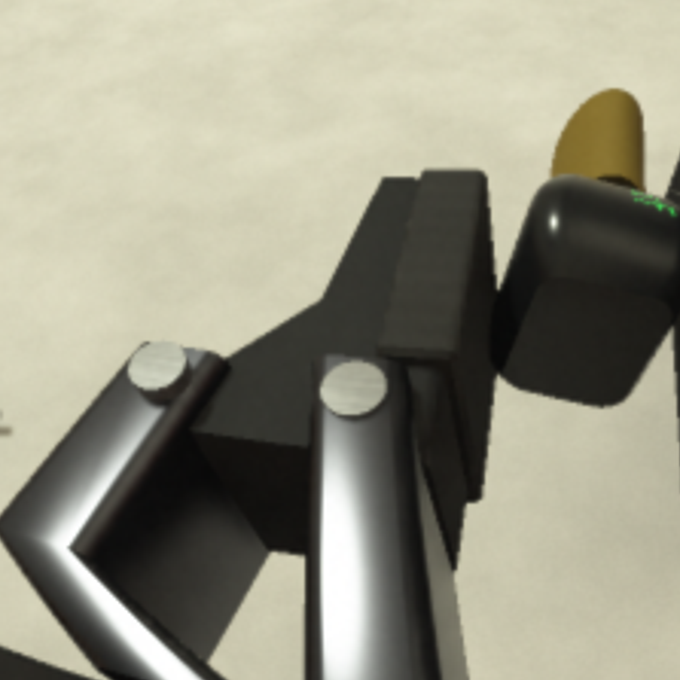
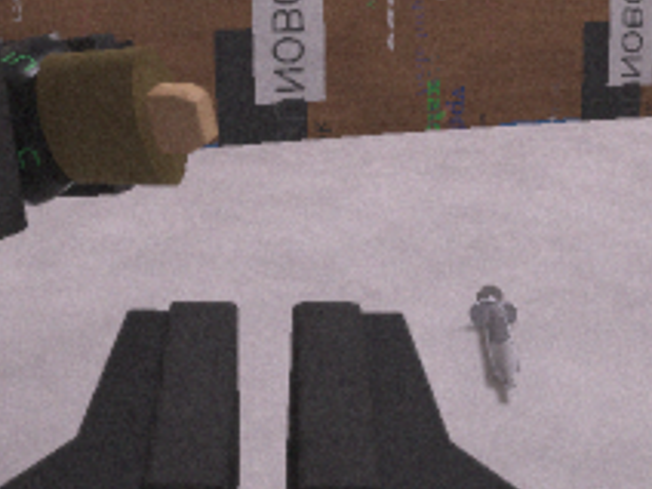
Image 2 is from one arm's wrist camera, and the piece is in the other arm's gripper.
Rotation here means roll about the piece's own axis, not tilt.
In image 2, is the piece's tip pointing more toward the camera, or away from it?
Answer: toward

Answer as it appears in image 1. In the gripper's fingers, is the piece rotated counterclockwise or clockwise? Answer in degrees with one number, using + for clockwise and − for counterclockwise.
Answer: 17

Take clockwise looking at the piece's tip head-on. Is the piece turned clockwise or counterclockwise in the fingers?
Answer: counterclockwise
